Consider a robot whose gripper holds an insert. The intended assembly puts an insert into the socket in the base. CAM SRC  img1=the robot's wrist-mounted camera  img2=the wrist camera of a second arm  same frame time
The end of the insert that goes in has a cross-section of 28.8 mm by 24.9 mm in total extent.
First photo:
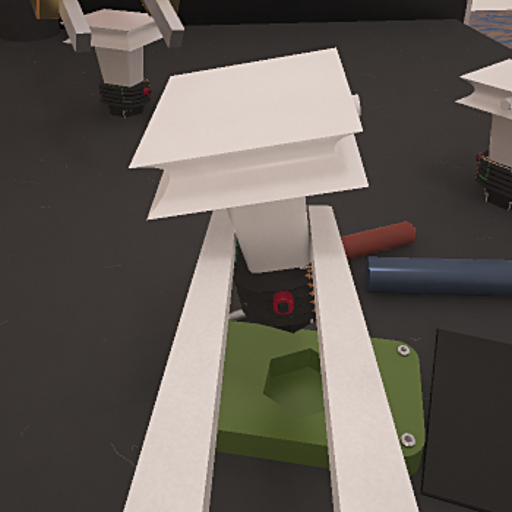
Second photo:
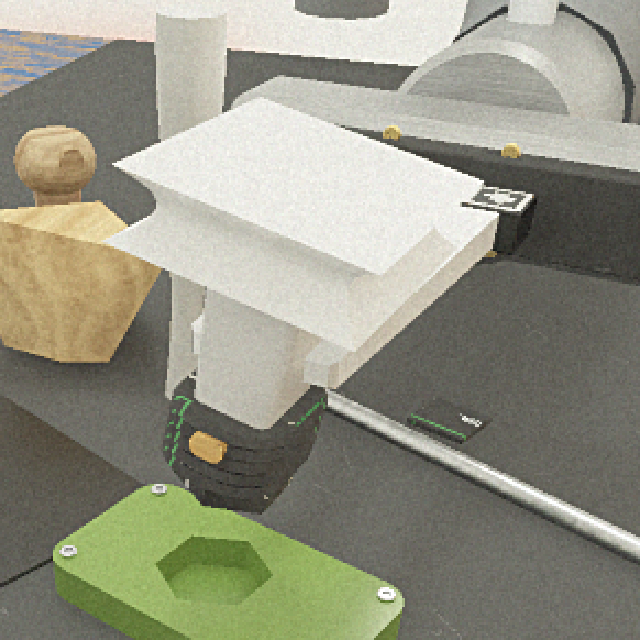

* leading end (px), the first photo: (292, 302)
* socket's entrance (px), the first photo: (305, 380)
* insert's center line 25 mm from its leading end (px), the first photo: (278, 240)
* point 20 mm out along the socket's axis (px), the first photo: (307, 338)
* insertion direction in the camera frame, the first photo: [-0.01, 0.87, 0.50]
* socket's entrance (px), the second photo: (213, 569)
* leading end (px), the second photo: (229, 478)
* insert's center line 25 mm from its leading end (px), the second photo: (254, 386)
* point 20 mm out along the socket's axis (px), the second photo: (216, 505)
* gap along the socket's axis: 31.9 mm
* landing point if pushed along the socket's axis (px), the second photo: (224, 583)
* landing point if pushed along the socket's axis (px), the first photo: (290, 372)

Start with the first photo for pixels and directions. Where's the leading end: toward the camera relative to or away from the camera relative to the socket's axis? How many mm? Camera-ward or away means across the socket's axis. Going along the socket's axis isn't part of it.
3.4 mm away

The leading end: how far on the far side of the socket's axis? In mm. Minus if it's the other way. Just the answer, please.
3.4

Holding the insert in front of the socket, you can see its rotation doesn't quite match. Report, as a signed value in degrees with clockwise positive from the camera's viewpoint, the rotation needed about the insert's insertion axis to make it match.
+9 degrees

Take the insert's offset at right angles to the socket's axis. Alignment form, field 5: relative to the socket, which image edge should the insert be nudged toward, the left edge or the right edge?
Right edge

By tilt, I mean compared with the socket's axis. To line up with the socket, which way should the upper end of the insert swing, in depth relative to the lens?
Away from the lens

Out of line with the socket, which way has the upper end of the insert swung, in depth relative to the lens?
Toward the lens

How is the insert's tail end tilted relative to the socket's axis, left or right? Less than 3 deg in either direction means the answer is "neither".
left

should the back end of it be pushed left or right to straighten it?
right
